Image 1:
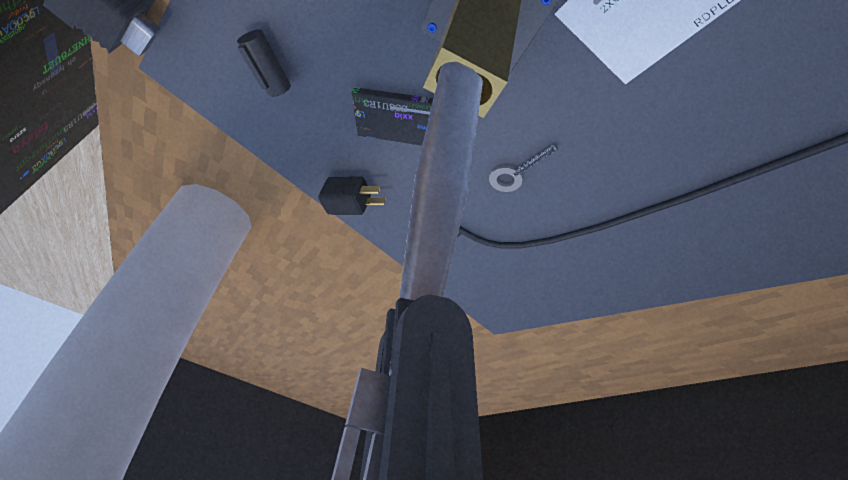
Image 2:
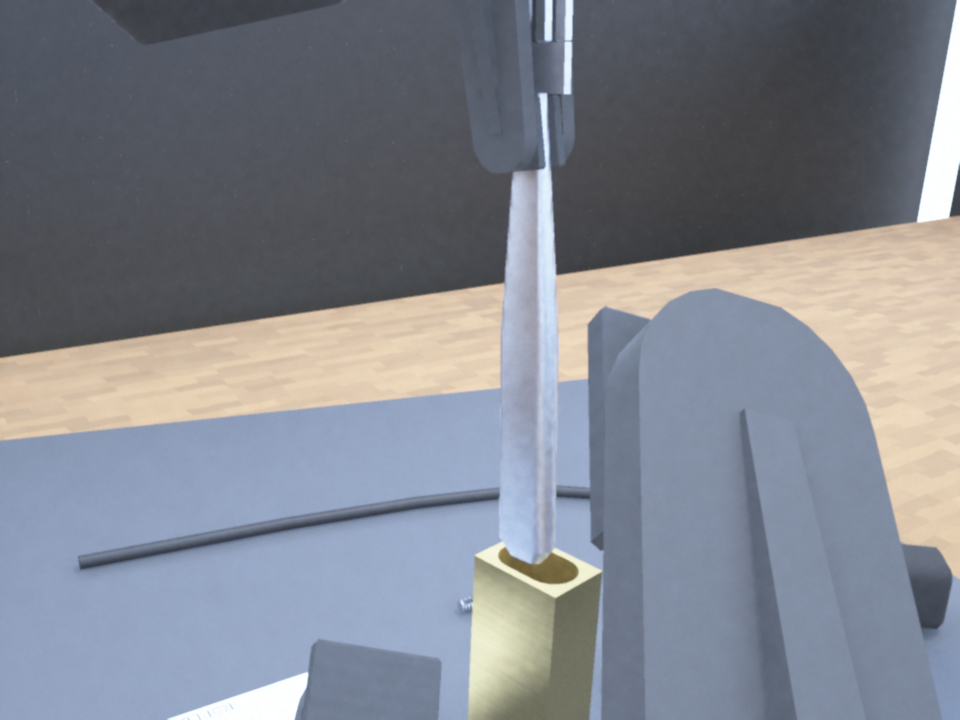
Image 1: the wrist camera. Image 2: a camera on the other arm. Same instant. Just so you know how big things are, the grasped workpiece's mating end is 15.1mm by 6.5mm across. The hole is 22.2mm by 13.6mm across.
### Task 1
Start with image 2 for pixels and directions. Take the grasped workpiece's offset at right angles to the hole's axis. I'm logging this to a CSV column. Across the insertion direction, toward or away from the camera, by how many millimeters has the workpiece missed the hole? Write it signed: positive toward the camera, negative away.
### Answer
9.6

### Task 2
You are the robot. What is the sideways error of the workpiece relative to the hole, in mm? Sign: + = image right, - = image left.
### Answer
-2.9 mm

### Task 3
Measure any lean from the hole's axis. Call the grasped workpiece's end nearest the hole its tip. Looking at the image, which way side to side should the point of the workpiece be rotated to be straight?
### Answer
Left

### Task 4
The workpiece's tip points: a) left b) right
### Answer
b

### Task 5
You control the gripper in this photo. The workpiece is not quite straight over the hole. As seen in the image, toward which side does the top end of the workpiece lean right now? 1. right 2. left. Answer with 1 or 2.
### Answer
2

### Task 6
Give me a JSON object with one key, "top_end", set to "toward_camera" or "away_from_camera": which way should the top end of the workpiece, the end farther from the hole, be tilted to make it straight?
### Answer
{"top_end": "toward_camera"}
